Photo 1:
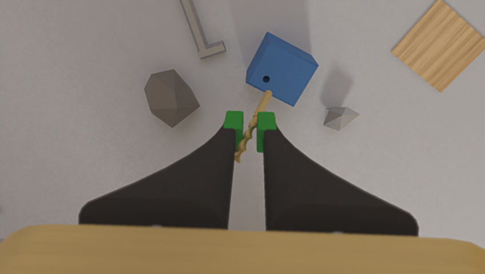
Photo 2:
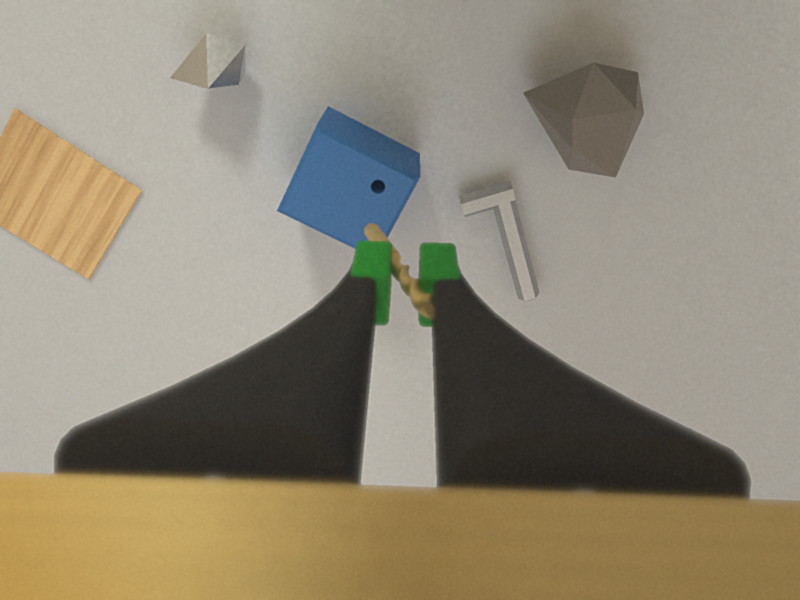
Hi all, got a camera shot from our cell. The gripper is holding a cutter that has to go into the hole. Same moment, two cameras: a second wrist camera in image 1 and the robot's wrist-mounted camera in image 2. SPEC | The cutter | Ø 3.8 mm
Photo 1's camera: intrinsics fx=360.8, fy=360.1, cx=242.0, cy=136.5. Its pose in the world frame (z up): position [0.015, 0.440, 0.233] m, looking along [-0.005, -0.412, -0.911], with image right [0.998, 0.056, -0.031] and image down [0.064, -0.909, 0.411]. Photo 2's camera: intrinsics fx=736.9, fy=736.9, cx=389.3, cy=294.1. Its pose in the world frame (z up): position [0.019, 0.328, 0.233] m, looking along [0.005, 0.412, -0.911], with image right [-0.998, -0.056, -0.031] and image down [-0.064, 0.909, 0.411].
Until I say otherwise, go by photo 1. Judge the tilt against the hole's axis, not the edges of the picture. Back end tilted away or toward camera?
away
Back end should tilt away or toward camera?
toward
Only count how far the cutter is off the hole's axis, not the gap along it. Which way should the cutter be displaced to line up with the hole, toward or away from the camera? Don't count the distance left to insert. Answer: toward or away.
away
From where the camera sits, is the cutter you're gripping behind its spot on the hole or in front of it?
In front
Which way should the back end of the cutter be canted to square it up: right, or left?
It should be canted right.
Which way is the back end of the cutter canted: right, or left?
It's canted left.
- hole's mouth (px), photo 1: x=266, y=79
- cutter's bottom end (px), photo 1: x=268, y=93
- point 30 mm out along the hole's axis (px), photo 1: x=268, y=95
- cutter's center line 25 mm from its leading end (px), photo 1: x=257, y=115
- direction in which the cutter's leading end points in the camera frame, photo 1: [0.25, -0.49, 0.84]
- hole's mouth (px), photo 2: x=378, y=186
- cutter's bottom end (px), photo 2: x=371, y=230
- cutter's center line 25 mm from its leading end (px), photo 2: x=390, y=256
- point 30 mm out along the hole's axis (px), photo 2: x=372, y=220
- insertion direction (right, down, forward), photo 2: [0.03, -0.41, 0.91]
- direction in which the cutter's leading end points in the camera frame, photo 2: [-0.19, -0.31, 0.93]
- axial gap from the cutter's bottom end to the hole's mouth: 3.25 cm
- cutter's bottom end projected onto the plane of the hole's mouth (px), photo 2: x=377, y=192
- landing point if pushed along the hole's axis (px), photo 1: x=266, y=76
